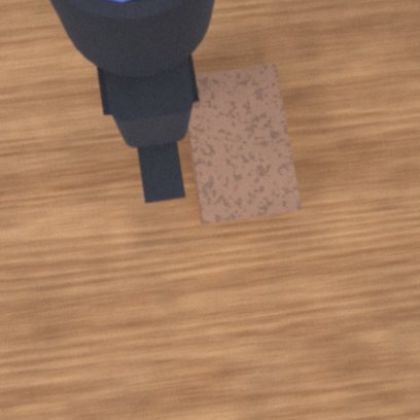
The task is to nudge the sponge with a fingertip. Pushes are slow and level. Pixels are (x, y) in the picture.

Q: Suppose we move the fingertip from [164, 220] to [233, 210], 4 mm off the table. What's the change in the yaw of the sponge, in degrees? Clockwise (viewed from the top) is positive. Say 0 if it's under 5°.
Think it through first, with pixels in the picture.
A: In the picture, it goes mostly right.
The center of mass is at [237, 146].
The push's line passes below the center of mass.
Pushing right, below the center of mass, turns it counterclockwise.
Answer: -26
